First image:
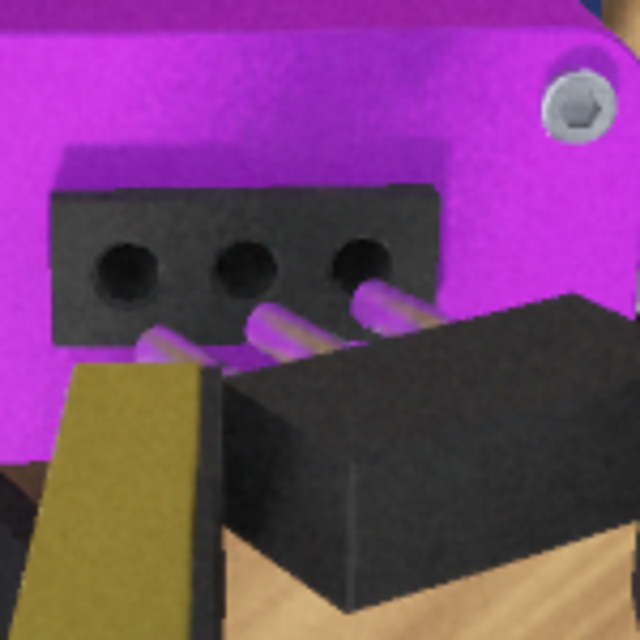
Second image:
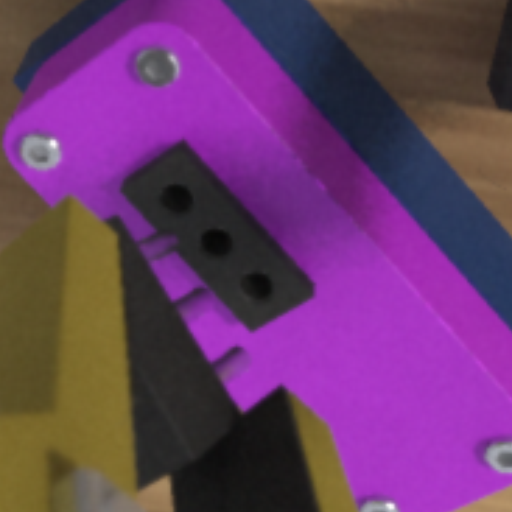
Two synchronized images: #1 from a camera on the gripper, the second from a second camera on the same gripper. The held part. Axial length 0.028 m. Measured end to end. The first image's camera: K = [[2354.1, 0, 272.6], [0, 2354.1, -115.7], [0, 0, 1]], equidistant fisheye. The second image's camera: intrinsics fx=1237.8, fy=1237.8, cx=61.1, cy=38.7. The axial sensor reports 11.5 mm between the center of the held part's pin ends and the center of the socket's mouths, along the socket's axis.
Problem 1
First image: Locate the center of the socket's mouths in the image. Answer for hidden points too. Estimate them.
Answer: [246, 273]
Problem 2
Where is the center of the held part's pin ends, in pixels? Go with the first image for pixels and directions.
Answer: [267, 325]
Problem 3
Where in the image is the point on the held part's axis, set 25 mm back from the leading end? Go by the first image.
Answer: [509, 465]
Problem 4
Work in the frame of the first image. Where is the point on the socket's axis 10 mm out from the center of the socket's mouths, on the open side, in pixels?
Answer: [264, 324]
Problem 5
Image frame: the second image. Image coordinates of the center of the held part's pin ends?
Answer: [201, 299]
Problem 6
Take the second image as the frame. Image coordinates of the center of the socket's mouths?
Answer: [216, 244]
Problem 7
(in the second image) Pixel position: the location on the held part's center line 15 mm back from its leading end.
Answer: [148, 332]
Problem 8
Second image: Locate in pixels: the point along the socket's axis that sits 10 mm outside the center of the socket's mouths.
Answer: [206, 290]
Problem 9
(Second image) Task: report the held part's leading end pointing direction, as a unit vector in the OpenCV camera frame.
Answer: [0.49, -0.06, 0.87]
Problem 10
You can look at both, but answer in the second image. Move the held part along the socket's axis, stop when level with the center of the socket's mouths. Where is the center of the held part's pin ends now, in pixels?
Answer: [213, 246]
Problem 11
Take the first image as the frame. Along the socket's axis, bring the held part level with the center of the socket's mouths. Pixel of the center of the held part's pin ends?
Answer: [246, 266]
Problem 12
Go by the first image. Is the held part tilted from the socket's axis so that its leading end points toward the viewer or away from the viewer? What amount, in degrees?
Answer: toward, 9 deg
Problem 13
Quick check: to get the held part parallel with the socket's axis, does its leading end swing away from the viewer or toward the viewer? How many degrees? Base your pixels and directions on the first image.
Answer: away, 9 deg
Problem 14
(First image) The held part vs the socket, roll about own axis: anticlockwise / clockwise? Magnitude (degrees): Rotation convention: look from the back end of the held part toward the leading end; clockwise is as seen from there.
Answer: anticlockwise, 1 deg
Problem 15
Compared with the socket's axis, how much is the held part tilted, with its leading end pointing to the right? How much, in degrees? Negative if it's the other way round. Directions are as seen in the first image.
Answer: -24
